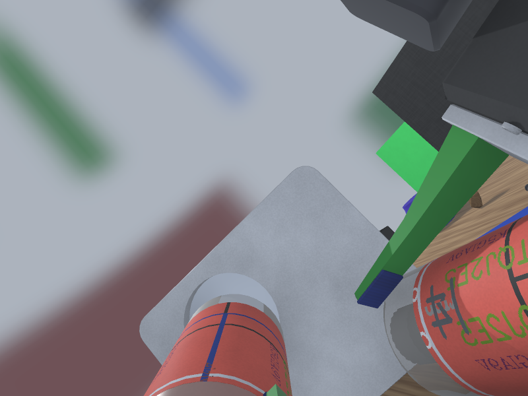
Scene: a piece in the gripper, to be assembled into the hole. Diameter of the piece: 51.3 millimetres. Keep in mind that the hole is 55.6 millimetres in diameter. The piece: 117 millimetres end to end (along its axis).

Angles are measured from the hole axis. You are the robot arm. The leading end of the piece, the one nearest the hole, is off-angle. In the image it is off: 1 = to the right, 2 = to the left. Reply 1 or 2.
2
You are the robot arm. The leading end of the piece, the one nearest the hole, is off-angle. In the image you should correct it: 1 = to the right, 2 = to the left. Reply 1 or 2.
1
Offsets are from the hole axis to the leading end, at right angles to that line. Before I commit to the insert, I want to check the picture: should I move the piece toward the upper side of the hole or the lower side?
Move it toward the upper side in the picture.
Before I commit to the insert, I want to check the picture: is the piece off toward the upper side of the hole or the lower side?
It's off toward the lower side in the picture.
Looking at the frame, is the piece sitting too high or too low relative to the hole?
Too low
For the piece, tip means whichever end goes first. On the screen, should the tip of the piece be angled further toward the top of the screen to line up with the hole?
No
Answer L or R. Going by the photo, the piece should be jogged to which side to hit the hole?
L
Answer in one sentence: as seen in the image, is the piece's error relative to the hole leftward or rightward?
Its error is rightward.
